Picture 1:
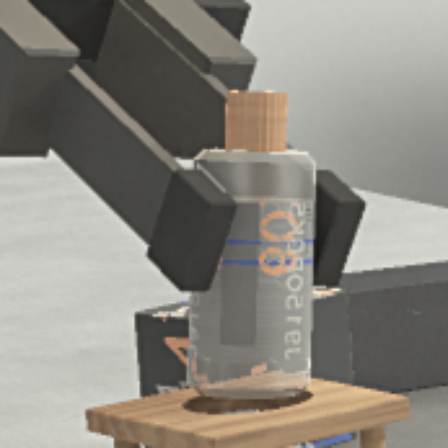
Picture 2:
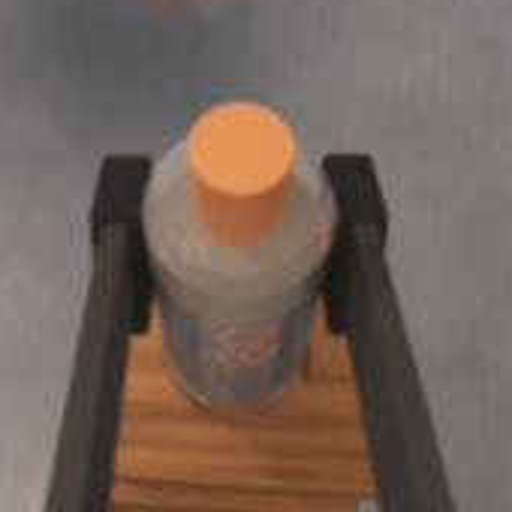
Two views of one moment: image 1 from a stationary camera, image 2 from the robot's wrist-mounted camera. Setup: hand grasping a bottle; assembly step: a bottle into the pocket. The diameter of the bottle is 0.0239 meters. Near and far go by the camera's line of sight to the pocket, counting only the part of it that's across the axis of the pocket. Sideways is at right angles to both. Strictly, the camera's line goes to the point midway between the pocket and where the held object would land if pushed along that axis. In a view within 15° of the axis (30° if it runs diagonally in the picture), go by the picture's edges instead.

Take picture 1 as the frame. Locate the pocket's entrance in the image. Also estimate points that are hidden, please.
(247, 400)
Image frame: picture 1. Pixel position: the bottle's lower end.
(248, 393)
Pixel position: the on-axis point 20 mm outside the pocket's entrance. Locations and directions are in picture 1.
(240, 303)
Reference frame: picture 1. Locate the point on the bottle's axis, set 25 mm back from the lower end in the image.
(252, 270)
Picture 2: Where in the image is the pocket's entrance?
(236, 342)
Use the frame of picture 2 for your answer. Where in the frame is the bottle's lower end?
(235, 340)
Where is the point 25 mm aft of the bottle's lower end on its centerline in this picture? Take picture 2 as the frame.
(237, 279)
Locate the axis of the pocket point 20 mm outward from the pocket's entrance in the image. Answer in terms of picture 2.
(254, 295)
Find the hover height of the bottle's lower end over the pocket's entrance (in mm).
1
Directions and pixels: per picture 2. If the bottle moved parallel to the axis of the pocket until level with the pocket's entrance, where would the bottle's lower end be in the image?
(234, 343)
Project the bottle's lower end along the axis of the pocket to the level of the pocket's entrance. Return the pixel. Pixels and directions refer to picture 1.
(249, 399)
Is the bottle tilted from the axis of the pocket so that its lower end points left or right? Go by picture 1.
Left
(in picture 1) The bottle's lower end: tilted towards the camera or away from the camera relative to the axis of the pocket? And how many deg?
4 degrees towards
